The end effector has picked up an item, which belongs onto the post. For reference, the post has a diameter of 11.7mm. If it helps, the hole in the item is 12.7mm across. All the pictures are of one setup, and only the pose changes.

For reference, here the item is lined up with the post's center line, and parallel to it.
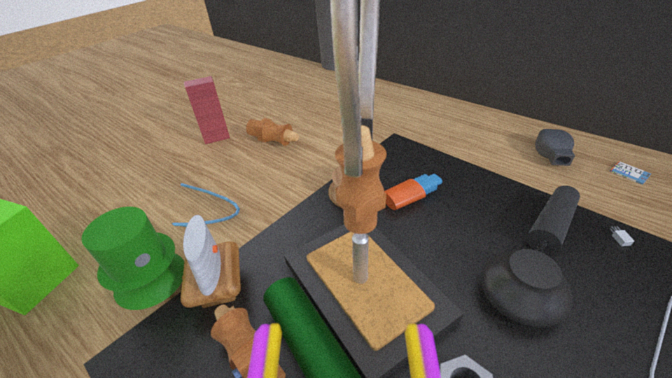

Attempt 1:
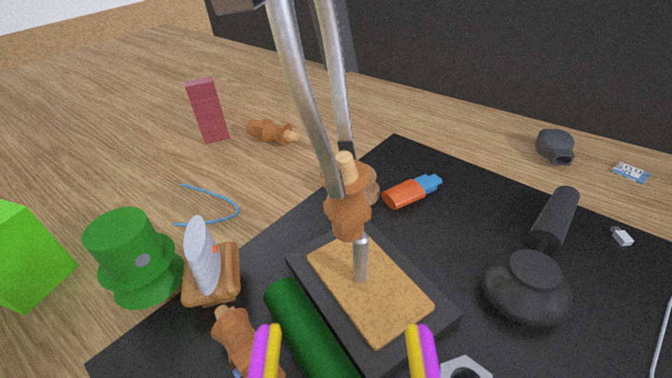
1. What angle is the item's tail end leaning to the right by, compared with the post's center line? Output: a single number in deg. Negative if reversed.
-1
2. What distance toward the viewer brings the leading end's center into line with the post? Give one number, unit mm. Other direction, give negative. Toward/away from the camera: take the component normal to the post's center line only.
4.5
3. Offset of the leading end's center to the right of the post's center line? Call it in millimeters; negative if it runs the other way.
-8.6
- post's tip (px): (360, 235)

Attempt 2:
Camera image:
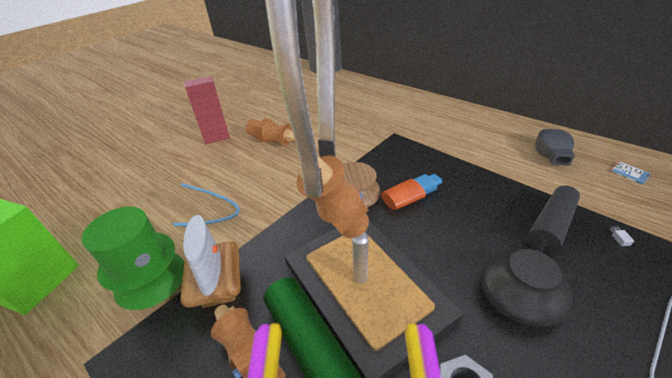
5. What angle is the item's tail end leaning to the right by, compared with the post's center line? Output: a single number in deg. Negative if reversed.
-19
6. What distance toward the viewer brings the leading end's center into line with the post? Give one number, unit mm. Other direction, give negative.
1.1
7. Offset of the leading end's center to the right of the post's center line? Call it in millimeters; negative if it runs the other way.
-4.7
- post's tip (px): (360, 235)

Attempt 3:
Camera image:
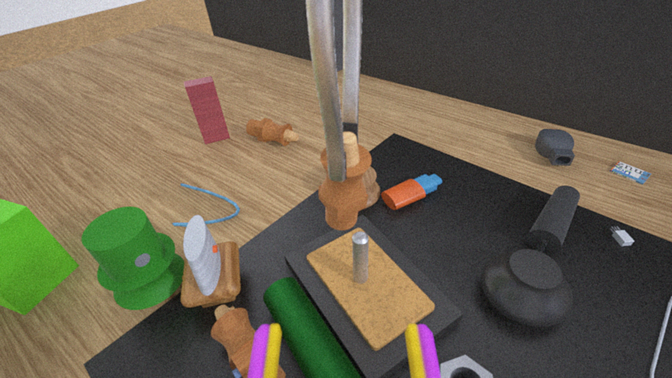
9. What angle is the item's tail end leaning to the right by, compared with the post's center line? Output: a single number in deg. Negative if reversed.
5
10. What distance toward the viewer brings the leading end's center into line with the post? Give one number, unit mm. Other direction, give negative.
6.0
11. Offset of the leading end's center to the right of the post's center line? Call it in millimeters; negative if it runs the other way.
-13.2
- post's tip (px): (360, 235)

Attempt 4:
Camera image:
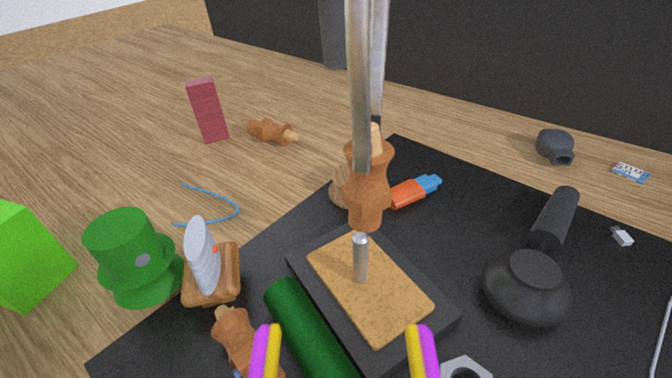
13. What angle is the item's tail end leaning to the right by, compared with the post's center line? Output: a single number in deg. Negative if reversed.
2
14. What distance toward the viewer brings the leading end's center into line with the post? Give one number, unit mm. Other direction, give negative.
-0.5
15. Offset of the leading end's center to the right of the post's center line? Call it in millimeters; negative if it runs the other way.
2.9
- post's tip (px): (360, 235)

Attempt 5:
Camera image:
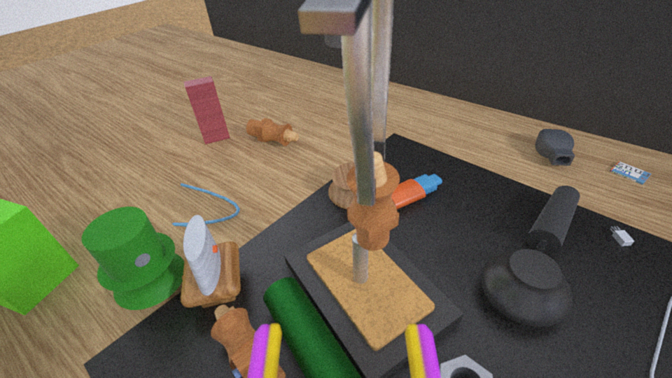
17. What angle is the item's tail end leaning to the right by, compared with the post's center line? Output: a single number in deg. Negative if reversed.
-1
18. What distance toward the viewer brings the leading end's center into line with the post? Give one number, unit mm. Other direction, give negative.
-7.1
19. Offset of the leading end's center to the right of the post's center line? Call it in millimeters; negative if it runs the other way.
8.4
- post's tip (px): (360, 235)

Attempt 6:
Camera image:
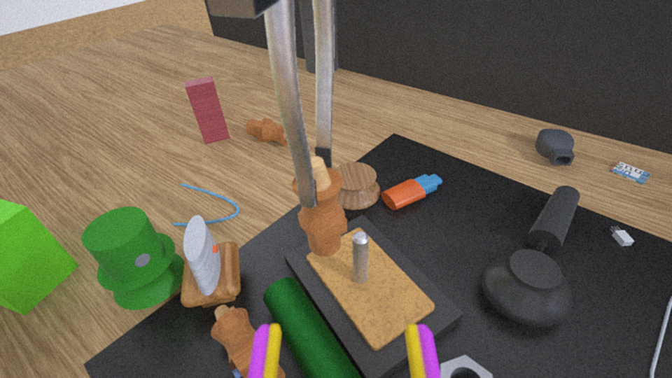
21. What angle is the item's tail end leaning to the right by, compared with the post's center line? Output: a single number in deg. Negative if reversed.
-1
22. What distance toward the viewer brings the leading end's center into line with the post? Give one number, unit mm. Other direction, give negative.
-7.2
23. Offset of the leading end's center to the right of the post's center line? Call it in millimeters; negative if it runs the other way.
-24.8
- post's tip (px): (360, 235)

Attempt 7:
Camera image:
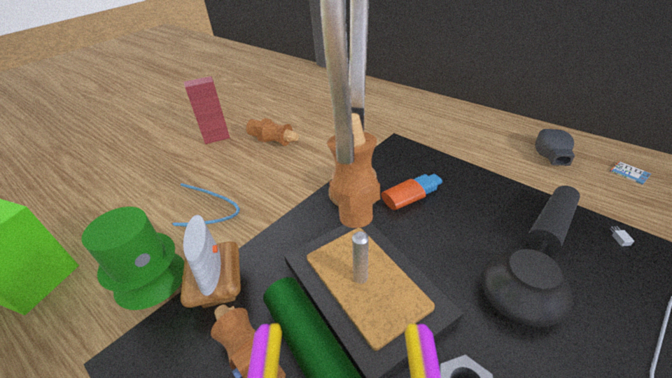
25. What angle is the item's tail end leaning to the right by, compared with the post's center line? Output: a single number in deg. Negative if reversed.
-2
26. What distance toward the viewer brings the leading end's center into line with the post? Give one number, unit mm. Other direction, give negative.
1.1
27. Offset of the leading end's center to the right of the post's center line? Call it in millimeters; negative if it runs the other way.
-2.8
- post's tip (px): (360, 235)
